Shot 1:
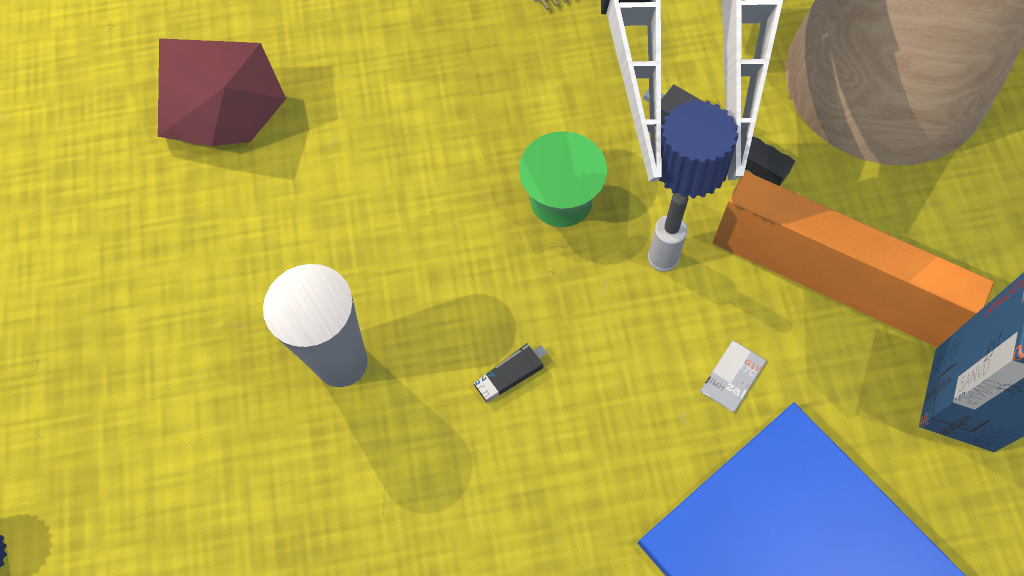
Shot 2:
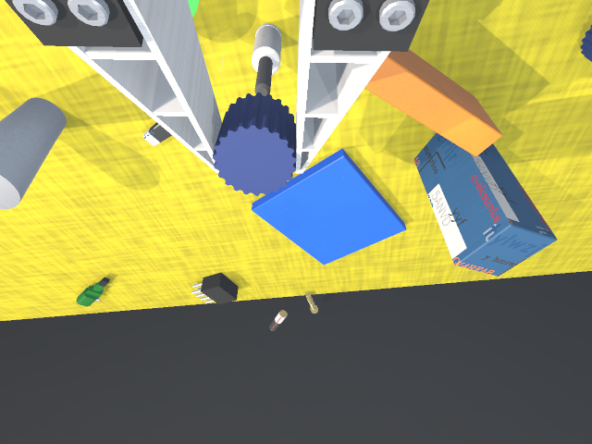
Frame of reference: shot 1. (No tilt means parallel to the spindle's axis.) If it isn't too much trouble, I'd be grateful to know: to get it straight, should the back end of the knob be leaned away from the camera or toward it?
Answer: Toward

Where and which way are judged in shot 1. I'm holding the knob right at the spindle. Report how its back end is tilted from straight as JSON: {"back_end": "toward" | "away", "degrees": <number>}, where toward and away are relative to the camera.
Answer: {"back_end": "away", "degrees": 4}

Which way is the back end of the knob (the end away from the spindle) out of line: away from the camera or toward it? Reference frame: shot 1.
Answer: Away from the camera

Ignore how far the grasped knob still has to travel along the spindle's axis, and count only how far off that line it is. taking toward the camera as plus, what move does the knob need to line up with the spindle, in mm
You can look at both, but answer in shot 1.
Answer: -1.1 mm

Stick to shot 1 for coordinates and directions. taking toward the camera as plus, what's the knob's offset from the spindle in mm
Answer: +1.1 mm

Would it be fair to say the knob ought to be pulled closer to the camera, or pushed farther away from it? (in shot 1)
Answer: pushed

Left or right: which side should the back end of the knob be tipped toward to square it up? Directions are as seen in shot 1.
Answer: Right

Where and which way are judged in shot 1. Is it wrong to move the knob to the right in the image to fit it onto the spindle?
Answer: Yes

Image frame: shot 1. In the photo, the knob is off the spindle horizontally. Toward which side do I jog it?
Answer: The left side

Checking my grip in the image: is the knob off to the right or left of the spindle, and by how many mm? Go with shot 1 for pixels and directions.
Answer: Right, 0.9 mm
